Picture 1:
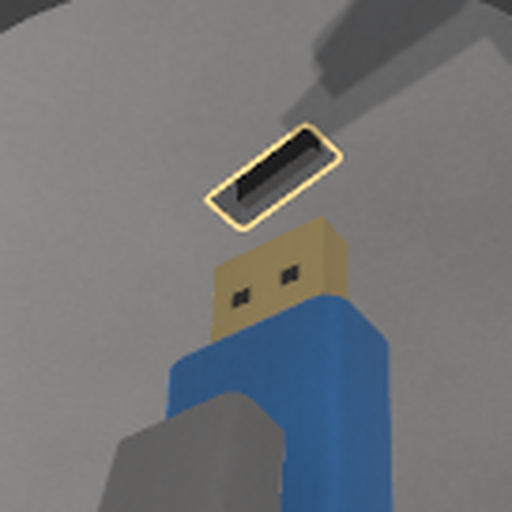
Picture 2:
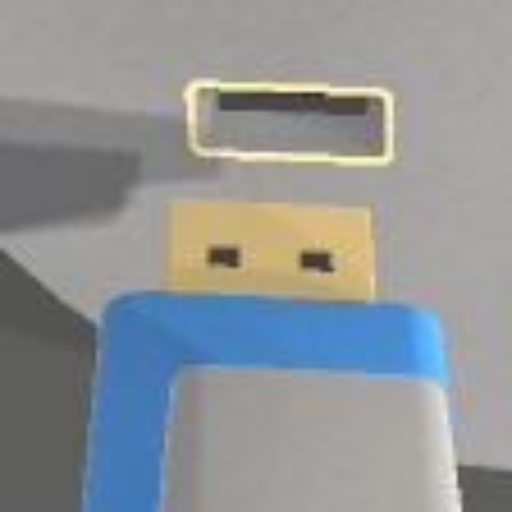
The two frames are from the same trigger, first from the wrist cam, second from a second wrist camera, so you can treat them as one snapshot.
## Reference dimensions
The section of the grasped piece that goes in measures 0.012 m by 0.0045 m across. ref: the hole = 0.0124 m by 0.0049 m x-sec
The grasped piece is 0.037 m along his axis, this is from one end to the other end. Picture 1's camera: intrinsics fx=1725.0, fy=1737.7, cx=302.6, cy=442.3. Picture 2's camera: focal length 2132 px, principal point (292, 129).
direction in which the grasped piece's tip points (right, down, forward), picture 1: [0.01, -0.79, 0.61]
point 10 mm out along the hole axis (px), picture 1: (280, 245)
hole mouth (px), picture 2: (290, 122)
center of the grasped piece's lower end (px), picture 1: (281, 254)
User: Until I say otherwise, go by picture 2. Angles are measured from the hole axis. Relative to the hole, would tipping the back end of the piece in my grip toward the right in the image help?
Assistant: No
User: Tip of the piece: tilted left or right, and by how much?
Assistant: Left by 7°
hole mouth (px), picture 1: (273, 178)
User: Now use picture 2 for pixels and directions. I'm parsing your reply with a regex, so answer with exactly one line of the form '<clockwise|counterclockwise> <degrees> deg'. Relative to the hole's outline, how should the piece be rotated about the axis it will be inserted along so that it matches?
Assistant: counterclockwise 6 deg
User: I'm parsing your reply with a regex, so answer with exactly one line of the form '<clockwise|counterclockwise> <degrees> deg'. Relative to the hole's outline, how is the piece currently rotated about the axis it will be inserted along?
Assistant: clockwise 6 deg
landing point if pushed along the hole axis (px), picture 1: (273, 178)
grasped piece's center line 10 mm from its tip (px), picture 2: (267, 337)
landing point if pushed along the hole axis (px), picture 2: (289, 122)
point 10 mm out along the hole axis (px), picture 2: (270, 218)
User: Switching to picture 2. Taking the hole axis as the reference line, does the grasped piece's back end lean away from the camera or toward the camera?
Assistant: toward
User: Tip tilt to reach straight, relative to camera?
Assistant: 3° toward the camera.
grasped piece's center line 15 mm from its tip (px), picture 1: (277, 382)
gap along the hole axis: 0.0113 m
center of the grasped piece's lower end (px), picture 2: (266, 231)
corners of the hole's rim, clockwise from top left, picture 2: (193, 87), (385, 95), (386, 157), (197, 149)
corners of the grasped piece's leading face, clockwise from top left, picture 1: (213, 265), (321, 213), (349, 243), (242, 293)
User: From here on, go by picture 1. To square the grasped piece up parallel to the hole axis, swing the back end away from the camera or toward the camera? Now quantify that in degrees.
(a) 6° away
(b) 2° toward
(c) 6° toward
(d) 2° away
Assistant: c
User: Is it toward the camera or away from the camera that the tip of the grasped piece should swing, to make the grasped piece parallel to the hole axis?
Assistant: away
